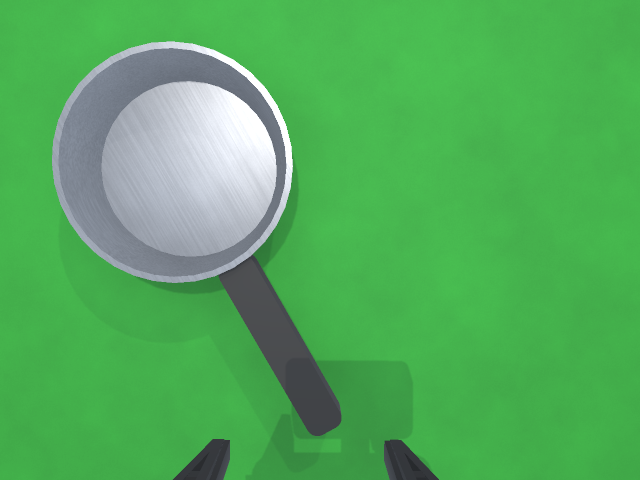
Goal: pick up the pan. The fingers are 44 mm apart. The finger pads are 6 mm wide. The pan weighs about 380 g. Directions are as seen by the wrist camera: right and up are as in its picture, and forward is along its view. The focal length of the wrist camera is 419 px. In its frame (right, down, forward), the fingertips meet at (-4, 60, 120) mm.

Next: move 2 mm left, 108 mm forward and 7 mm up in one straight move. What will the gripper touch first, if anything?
Nothing

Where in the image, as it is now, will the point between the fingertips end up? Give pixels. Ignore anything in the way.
(308, 336)

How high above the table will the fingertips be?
45 mm
